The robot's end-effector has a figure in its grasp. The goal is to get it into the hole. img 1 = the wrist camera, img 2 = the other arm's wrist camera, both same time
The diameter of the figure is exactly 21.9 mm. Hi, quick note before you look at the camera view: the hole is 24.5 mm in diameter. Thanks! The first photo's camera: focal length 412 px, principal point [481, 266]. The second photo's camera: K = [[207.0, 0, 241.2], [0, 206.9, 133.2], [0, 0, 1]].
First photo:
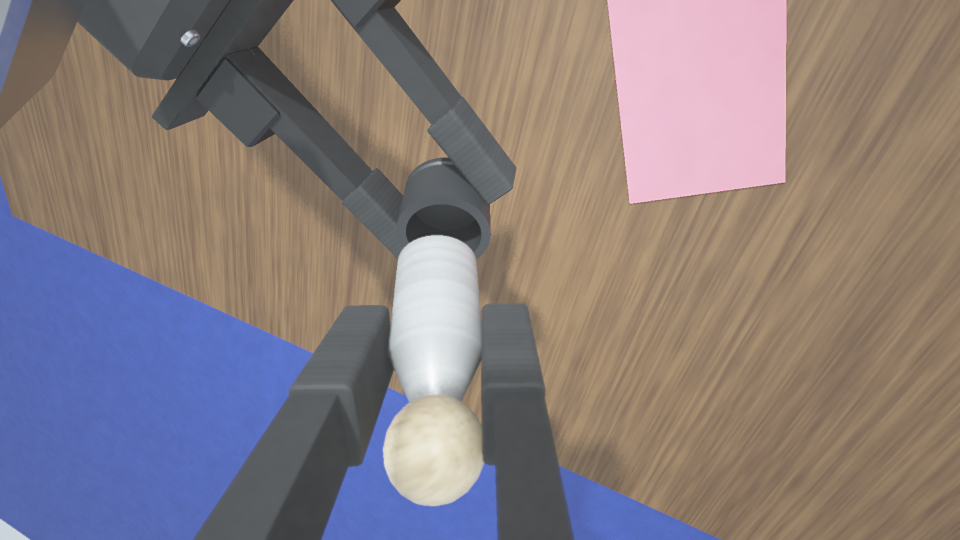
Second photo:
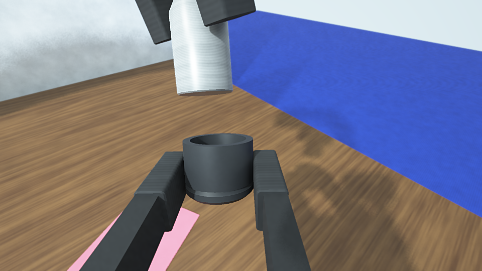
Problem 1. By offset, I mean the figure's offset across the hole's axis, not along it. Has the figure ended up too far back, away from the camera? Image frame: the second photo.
No
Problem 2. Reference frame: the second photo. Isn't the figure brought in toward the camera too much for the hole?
Yes
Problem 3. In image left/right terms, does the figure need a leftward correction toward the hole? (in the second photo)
No
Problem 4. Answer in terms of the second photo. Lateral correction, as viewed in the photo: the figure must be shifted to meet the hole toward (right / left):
Right
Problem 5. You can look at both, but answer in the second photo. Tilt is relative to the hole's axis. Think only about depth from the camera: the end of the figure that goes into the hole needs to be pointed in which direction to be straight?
Away from the camera
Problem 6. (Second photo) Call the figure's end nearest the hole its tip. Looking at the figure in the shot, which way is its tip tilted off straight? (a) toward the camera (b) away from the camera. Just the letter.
a
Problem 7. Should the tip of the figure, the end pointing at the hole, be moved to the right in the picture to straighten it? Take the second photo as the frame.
No
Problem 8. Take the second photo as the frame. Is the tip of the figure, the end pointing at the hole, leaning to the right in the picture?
Yes
